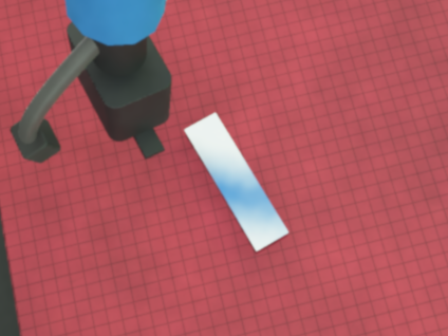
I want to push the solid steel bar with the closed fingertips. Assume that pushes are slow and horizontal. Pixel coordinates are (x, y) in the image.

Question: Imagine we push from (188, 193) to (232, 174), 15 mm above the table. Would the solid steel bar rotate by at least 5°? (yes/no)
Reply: yes
